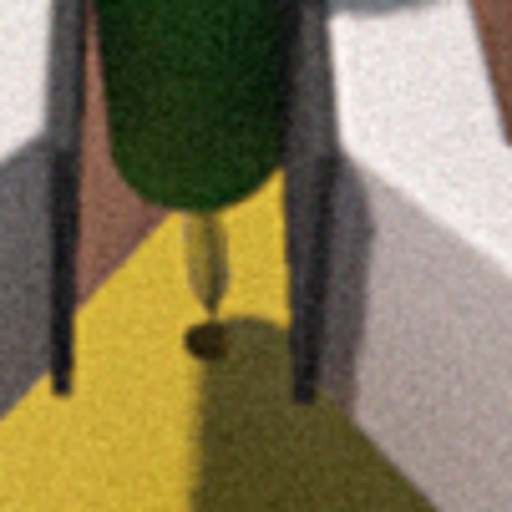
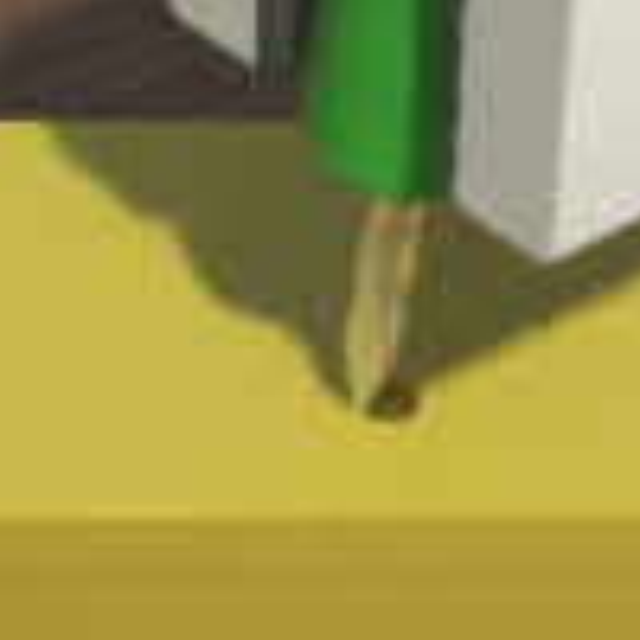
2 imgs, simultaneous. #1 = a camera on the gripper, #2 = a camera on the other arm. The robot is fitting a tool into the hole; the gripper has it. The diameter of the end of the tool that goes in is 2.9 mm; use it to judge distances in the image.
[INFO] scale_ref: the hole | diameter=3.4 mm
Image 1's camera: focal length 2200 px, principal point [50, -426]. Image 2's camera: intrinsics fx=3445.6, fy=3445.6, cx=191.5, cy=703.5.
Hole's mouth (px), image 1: [207, 341]
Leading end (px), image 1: [212, 317]
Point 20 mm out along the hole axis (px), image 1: [191, 141]
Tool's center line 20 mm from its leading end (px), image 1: [196, 134]
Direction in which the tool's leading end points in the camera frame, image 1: [0.09, 0.79, 0.61]
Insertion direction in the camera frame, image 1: [0.09, 0.83, 0.55]
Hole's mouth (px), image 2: [388, 401]
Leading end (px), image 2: [359, 410]
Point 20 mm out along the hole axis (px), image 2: [422, 122]
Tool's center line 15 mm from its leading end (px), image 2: [397, 197]
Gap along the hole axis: 0 mm
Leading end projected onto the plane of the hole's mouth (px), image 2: [359, 412]
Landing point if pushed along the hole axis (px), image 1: [212, 318]
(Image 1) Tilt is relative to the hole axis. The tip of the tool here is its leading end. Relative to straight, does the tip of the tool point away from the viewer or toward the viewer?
away
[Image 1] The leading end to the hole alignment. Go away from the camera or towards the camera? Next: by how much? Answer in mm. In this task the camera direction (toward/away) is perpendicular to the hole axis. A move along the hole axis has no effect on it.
2 mm towards
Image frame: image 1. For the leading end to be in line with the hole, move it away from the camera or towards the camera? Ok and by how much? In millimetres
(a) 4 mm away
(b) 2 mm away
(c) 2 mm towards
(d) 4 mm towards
c
